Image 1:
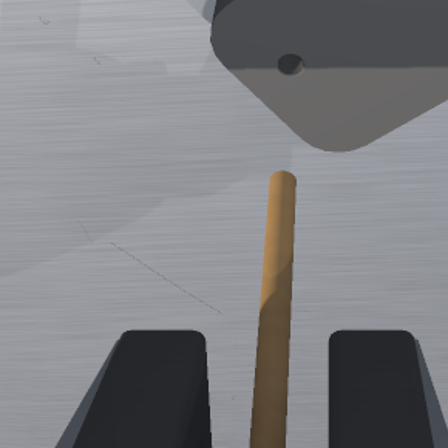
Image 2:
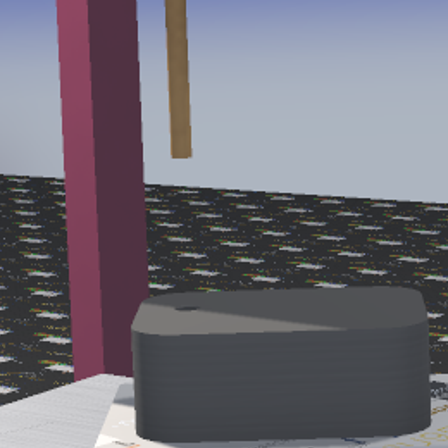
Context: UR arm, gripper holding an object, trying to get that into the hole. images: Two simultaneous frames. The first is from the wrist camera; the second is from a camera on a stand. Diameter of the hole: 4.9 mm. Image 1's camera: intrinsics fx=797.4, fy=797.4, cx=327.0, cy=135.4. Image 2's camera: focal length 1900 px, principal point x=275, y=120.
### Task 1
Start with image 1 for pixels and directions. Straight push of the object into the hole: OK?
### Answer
Yes. It's lined up and straight, so guide it straight in.
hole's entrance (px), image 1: x=290, y=65
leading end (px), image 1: x=283, y=180
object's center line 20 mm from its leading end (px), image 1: x=277, y=282
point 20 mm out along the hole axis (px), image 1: x=286, y=136
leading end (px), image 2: x=181, y=157
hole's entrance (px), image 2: x=187, y=308
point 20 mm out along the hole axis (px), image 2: x=183, y=210
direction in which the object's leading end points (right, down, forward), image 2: [0.03, 0.99, 0.10]
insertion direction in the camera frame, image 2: [0.04, 0.99, 0.10]
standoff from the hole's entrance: 31 mm
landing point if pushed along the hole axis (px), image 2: x=187, y=307
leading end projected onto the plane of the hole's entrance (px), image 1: x=289, y=64
